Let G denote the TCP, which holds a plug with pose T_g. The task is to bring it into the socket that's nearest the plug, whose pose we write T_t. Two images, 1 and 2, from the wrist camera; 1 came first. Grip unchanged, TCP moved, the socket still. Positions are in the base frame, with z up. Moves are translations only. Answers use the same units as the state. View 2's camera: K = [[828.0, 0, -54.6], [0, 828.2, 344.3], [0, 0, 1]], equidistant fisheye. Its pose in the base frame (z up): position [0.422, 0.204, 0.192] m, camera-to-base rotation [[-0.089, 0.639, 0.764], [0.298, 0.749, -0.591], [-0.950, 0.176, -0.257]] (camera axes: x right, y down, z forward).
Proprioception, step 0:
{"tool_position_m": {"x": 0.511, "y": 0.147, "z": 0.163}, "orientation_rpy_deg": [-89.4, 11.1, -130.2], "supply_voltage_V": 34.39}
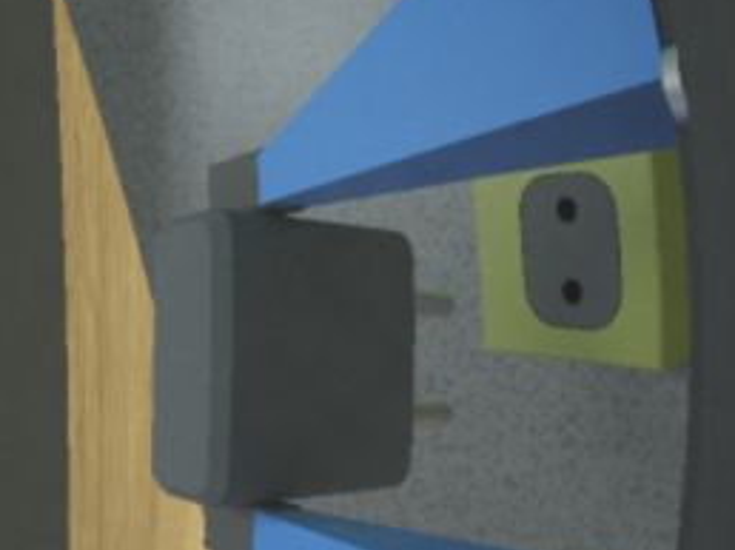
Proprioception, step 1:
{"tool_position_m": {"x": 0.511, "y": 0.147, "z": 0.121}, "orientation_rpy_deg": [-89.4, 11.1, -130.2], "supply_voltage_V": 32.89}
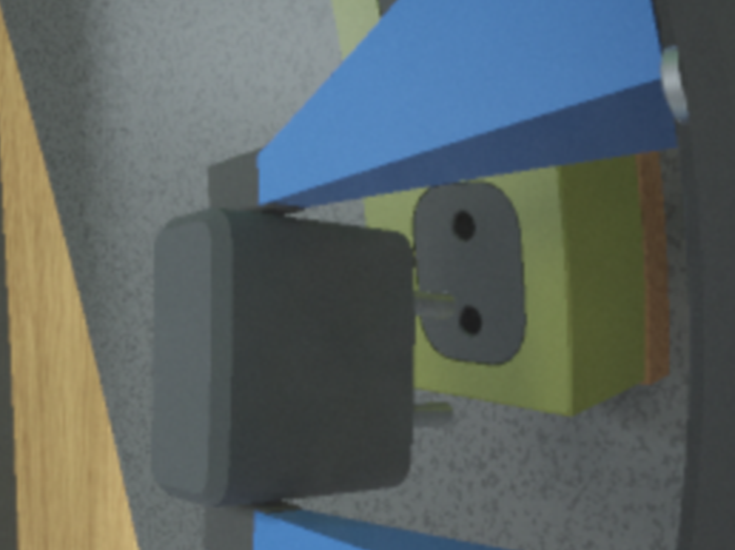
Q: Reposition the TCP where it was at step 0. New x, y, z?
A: {"x": 0.511, "y": 0.147, "z": 0.163}

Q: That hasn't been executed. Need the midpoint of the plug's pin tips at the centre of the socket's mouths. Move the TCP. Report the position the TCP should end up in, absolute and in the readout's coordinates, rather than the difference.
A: {"x": 0.510, "y": 0.130, "z": 0.100}

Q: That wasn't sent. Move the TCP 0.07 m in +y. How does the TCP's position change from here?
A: {"x": 0.000, "y": 0.070, "z": 0.000}

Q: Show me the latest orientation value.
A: [-89.4, 11.1, -130.2]
